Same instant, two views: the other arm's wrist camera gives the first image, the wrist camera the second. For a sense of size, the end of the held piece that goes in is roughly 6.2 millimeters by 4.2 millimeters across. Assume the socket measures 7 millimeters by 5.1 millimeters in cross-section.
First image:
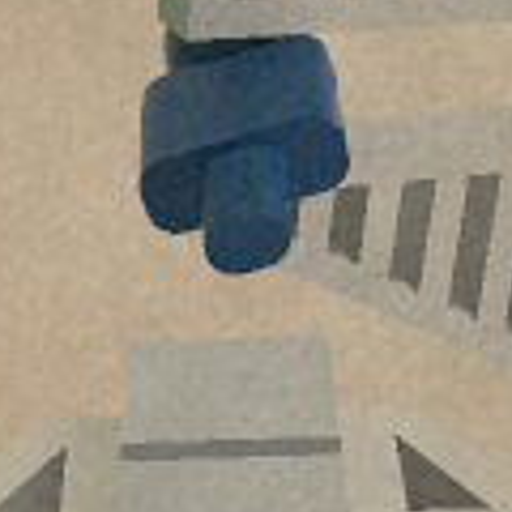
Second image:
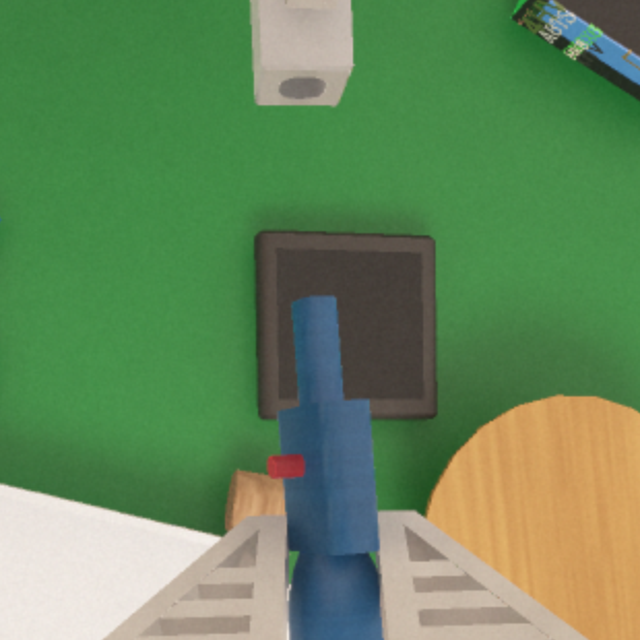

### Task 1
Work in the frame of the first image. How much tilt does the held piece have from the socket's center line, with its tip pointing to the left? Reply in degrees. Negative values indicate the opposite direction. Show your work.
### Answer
Tip at [248, 245]
30 mm back along its center line: [238, 80]
If it were straight, that would be at [239, 93]
The difference has a component of 0.6 px to the left
At about 12.49 px/mm, that's 0.6 / 12.49 = 0.0 mm
Its back end leans asin(0.0 / 30) = 0° that way
Final answer: 0

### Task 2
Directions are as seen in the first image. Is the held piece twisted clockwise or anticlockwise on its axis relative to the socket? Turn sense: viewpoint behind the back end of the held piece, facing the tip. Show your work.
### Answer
Across its tip, its midline runs from [205, 258] to [290, 233]
Matched to the socket, that would run from [203, 247] to [292, 244]
So it's rolled about 16° clockwise
Final answer: clockwise

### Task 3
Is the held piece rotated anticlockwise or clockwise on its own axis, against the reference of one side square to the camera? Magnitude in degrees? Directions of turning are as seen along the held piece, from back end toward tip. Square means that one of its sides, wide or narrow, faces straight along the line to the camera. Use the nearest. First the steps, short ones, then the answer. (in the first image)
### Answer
Across its tip, its midline runs from [205, 258] to [290, 233]
Square to the camera, that would run from [203, 248] to [292, 243]
So it's rolled about 14° clockwise
Final answer: clockwise, 14°

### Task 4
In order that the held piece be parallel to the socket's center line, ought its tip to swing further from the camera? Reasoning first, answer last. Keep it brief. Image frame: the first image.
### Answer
Tip at [248, 245]
30 mm back along its center line: [238, 80]
If it were straight, that would be at [239, 93]
The difference has a component of 12.8 px nearer to the camera
At about 11.9 px/mm, that's 12.8 / 11.9 = 1.1 mm
Its back end leans asin(1.1 / 30) = 2° that way, so its tip points further from the camera
Final answer: no

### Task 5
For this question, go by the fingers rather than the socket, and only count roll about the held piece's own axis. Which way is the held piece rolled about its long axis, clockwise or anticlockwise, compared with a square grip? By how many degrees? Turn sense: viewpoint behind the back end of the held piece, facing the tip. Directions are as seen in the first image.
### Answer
clockwise, 23°

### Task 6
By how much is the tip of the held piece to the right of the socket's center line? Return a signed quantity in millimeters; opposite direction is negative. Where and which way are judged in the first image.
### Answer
+1.6

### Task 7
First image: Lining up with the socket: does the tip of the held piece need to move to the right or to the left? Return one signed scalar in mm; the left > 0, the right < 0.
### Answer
+1.6
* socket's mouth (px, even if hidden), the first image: [229, 408]
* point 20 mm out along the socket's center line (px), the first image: [225, 268]
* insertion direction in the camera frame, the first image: [0.00, 0.50, -0.87]
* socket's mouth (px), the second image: [302, 88]
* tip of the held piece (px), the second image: [313, 300]
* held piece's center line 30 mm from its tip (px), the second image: [334, 569]
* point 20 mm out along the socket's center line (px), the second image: [309, 271]
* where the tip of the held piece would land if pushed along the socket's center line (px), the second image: [304, 83]
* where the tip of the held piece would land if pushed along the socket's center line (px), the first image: [256, 406]

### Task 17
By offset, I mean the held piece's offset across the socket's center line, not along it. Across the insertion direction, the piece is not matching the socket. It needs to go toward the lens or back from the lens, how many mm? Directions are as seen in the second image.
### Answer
Back from the lens, 1.6 mm.

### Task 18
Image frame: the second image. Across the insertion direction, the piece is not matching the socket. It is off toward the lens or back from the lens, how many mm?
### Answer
Toward the lens, 1.6 mm.
